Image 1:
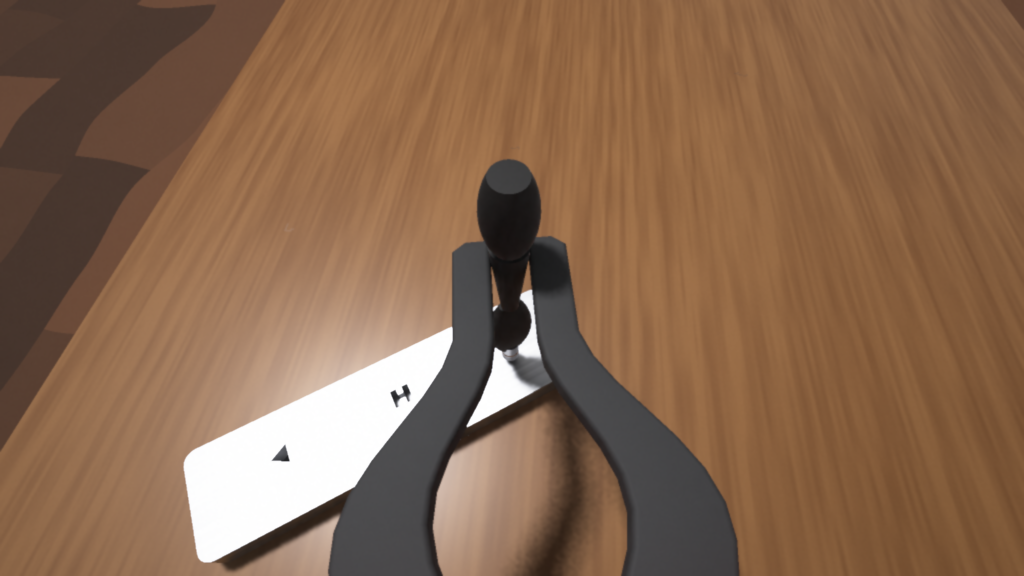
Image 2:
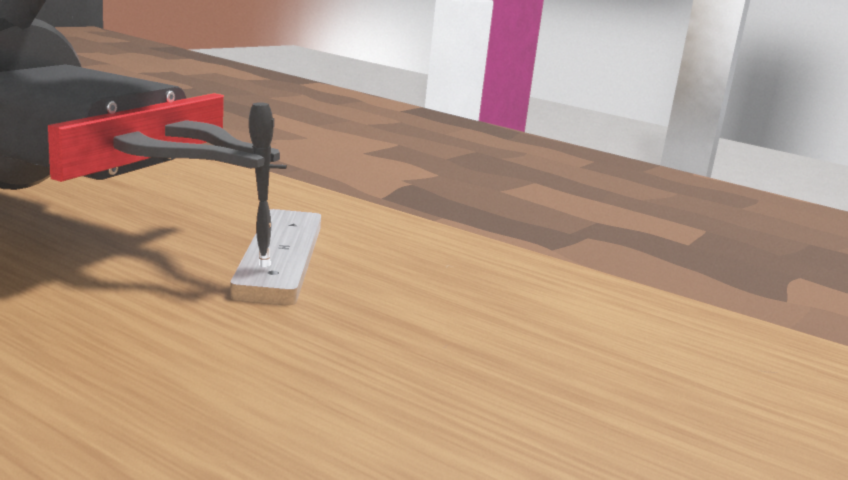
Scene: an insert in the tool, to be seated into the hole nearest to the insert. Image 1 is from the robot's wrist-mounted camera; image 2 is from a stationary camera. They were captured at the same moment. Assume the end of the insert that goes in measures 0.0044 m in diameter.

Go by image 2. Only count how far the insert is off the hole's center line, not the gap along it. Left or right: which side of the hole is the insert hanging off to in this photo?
left

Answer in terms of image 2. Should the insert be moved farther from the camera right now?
No

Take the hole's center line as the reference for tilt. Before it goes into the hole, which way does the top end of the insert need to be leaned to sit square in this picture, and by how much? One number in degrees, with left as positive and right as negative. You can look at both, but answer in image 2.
-4°
